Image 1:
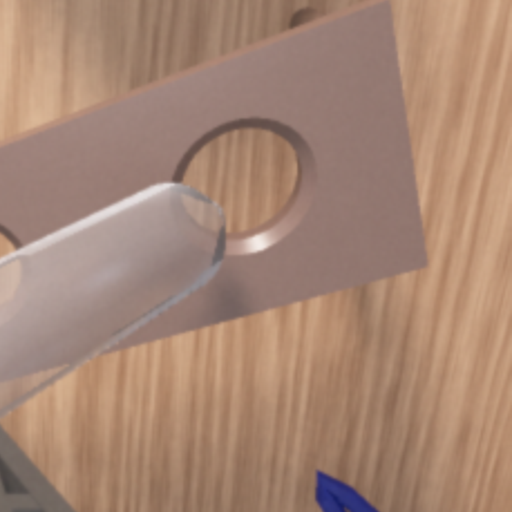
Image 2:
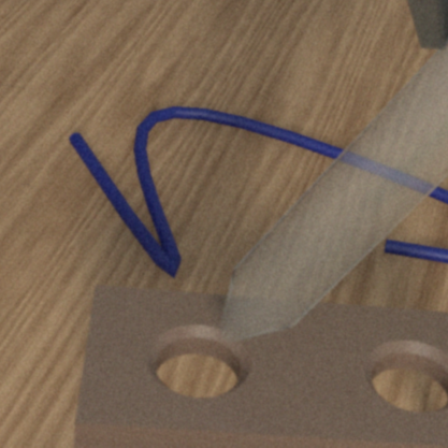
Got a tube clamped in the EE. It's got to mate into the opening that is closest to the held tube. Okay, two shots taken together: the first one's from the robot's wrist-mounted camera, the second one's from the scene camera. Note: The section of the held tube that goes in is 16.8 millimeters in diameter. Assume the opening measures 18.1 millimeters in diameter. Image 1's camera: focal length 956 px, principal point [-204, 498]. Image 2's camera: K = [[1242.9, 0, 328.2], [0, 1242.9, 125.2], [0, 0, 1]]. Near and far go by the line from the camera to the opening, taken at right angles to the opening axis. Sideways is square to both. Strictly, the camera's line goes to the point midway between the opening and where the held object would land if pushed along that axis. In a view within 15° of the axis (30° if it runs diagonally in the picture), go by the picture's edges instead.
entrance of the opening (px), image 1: [241, 188]
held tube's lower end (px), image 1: [212, 216]
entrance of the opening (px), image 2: [199, 360]
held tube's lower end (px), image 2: [228, 333]
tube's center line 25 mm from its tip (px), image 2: [294, 265]
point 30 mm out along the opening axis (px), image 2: [214, 247]
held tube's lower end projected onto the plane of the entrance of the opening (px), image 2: [224, 358]
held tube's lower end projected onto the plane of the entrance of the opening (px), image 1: [208, 205]
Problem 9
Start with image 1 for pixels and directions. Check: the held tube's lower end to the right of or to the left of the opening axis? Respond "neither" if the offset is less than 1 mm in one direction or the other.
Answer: left
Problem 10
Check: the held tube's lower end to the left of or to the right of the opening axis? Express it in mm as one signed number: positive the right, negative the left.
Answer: -5
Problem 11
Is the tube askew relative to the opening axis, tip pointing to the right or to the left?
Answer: right
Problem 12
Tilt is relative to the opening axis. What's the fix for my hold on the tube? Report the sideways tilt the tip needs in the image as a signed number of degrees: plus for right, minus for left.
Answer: -24°
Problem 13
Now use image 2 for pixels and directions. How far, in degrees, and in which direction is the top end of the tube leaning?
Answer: 26° to the right
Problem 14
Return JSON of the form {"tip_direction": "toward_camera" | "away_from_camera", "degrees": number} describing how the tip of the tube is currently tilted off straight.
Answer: {"tip_direction": "away_from_camera", "degrees": 7}
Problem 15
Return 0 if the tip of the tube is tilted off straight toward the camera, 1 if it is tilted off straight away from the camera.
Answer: 1
